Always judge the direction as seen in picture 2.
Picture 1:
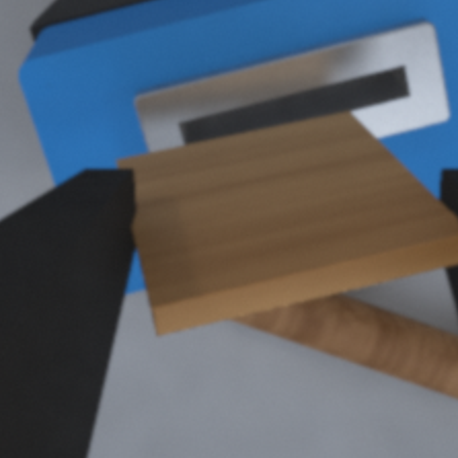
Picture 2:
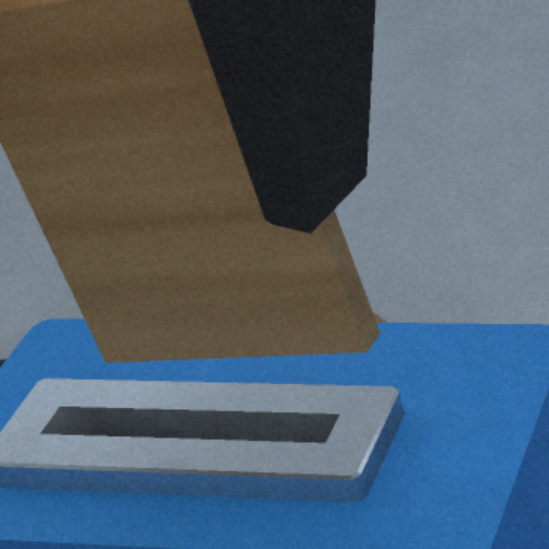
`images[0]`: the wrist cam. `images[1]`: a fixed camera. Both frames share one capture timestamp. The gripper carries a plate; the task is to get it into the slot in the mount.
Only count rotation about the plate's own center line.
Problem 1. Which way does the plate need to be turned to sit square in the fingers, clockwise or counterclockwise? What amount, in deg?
clockwise, 8°

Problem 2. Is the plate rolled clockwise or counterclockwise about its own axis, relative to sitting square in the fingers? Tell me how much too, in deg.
counterclockwise, 8°
